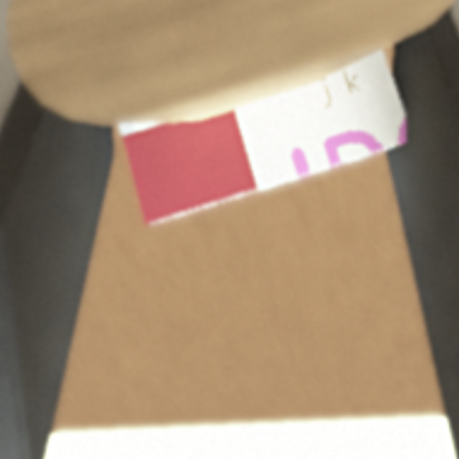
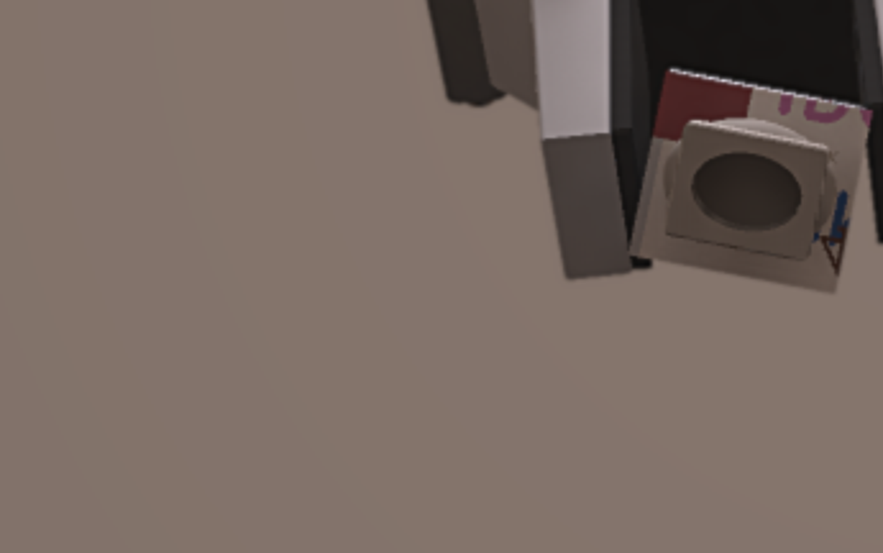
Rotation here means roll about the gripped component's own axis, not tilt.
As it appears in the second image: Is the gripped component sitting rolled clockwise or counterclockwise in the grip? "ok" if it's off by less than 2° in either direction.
Clockwise
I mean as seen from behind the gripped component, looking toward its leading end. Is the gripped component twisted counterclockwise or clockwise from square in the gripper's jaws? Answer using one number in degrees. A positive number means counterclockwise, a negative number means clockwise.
17
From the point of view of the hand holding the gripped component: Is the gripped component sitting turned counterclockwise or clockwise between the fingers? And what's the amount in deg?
Counterclockwise, 17°
